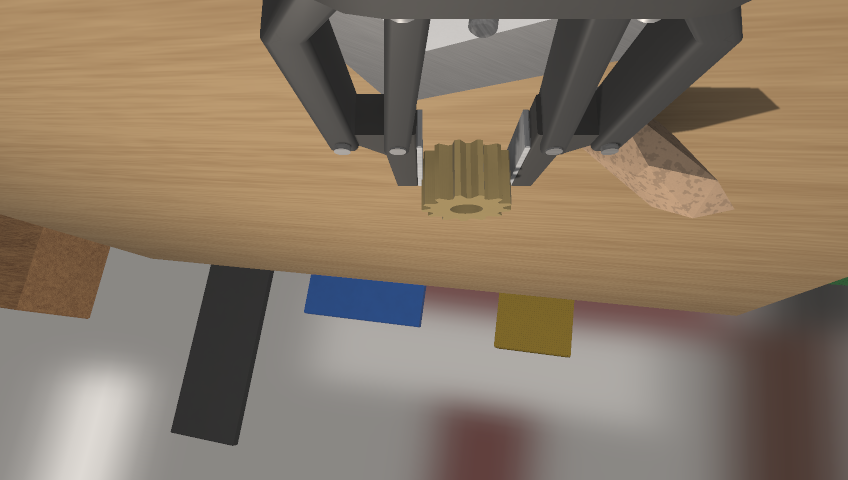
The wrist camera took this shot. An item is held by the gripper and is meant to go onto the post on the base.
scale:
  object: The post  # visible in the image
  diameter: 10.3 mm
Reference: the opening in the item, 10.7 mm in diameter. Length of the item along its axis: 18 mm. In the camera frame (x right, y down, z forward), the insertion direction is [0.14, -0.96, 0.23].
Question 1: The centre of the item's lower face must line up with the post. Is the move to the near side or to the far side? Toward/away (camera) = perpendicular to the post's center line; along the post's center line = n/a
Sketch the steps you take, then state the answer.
Leading end at (465, 157), post at (482, 30)
Gap along the axis ≈ 45.4 mm
Pushed straight on, it lands at (480, 39)
Its miss has a component of 8.6 px to the far side
Scale that way ≈ 1.83 px/mm
Offset = 8.6 / 1.83 = 4.7 mm
Final answer: near side
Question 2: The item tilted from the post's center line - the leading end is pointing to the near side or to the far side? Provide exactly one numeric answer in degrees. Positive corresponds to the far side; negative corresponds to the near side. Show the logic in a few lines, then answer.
Leading end at (465, 157)
10 mm back along its center line: (465, 186)
If it were straight, that would be at (461, 185)
The difference has a component of 0.1 px to the far side
At about 1.05 px/mm, that's 0.1 / 1.05 = 0.1 mm
Its tail end leans asin(0.1 / 10) = 1° that way, so its leading end points to the near side
Final answer: -1
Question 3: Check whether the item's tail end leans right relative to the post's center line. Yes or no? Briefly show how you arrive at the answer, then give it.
Leading end at (465, 157)
10 mm back along its center line: (465, 186)
If it were straight, that would be at (461, 185)
The difference has a component of 4.1 px right
At about 3.04 px/mm, that's 4.1 / 3.04 = 1.3 mm
Its tail end leans asin(1.3 / 10) = 7° that way, so its leading end points left
Final answer: yes
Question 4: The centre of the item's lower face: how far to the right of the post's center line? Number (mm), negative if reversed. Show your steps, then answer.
Leading end at (465, 157), post at (482, 30)
Gap along the axis ≈ 45.4 mm
Pushed straight on, it lands at (480, 39)
Its miss has a component of 1.1 px left
Scale that way ≈ 2.86 px/mm
Offset = 1.1 / 2.86 = 0.4 mm
Final answer: -0.4
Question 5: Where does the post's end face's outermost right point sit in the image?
(493, 31)
